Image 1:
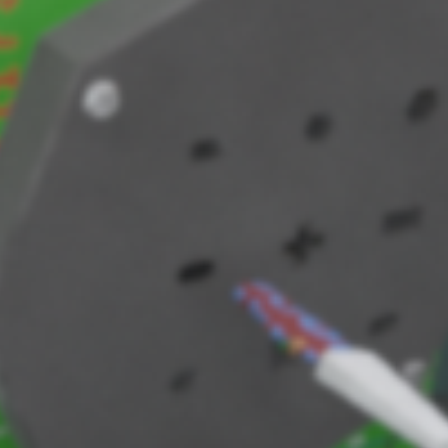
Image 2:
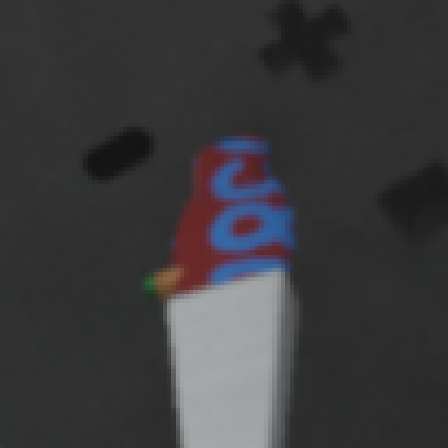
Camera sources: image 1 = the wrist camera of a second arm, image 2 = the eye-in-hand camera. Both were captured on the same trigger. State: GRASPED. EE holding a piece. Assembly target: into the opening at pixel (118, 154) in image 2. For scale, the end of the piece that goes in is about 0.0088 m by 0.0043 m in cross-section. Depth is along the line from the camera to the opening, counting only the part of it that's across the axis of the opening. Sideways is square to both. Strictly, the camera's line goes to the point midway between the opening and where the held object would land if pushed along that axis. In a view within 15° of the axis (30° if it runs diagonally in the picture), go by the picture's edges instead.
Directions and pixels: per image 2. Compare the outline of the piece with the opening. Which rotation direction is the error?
Clockwise

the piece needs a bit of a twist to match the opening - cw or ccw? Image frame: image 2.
ccw

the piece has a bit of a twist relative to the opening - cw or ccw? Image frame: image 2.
cw

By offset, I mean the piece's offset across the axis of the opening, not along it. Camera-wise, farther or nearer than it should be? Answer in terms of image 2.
Nearer

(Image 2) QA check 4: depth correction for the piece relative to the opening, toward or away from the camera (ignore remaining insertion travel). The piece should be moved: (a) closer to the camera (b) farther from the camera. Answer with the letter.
b

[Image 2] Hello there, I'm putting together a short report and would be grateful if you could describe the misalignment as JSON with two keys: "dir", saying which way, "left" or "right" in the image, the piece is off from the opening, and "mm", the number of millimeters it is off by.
{"dir": "right", "mm": 13.3}

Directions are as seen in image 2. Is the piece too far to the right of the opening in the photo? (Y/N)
Y
